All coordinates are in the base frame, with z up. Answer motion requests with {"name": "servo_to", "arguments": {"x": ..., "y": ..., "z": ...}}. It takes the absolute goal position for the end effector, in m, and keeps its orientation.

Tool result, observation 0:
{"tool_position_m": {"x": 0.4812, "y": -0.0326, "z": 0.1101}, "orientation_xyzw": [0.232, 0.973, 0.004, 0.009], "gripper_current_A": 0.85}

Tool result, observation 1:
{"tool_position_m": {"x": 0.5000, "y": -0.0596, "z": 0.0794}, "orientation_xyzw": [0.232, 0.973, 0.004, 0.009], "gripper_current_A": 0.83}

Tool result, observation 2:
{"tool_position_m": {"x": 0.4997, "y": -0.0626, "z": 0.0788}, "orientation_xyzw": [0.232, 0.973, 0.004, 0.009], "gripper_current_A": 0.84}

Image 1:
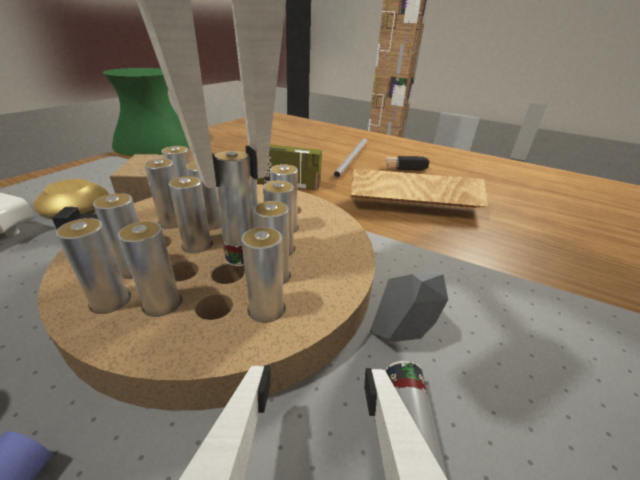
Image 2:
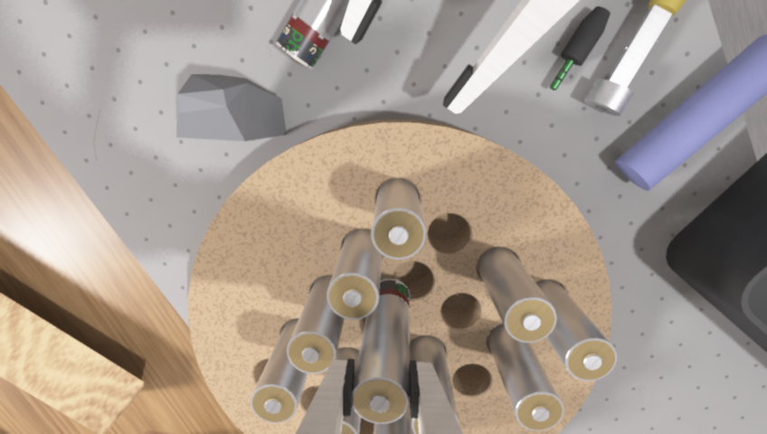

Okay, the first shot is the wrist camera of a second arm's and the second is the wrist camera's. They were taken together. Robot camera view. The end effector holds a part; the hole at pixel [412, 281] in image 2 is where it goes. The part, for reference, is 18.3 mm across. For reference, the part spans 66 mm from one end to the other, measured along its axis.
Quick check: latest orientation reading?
[0.232, 0.973, 0.004, 0.009]
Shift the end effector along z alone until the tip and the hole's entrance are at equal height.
{"name": "servo_to", "arguments": {"x": 0.4997, "y": -0.0626, "z": 0.0755}}
